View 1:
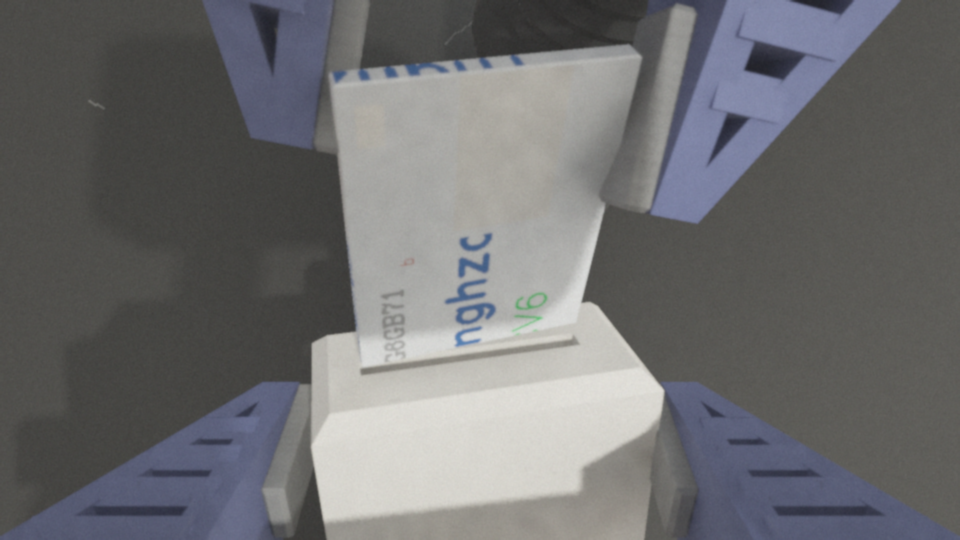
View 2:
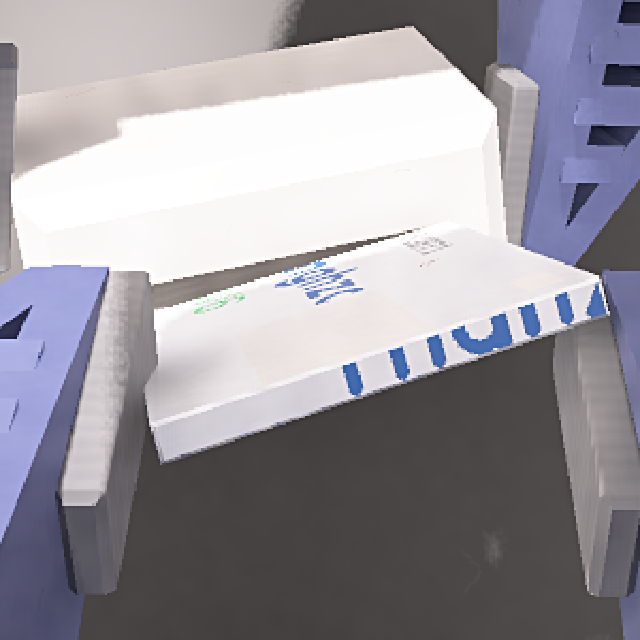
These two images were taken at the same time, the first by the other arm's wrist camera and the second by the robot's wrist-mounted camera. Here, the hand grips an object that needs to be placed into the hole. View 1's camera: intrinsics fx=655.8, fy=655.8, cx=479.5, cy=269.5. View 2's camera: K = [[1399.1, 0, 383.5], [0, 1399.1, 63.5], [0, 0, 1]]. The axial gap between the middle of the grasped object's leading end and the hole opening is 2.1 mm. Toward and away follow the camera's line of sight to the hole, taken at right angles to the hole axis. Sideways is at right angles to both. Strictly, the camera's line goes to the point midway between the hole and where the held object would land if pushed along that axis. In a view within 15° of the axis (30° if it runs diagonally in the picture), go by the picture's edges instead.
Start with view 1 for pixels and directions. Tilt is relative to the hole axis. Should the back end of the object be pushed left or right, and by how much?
Left, 4°

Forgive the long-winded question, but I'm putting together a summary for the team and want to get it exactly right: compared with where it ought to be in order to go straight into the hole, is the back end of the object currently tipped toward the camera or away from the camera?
Toward

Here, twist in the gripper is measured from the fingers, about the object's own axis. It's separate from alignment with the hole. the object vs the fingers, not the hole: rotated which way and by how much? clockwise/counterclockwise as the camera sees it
counterclockwise, 16°

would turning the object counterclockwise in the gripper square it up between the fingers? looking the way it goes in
no

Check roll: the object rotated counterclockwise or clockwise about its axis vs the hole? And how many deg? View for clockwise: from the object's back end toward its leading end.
counterclockwise, 5°

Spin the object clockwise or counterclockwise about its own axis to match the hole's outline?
clockwise
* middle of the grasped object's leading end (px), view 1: (470, 337)
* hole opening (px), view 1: (471, 353)
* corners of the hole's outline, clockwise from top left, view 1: (359, 362), (572, 333), (580, 344), (360, 375)
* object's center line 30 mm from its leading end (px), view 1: (491, 87)
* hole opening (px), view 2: (291, 270)
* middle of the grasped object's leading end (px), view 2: (297, 282)
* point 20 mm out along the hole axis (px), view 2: (354, 412)
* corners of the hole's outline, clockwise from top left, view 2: (123, 290), (446, 222), (449, 252), (129, 321)
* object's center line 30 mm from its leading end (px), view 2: (380, 360)
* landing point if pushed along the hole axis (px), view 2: (291, 269)
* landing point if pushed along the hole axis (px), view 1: (471, 353)
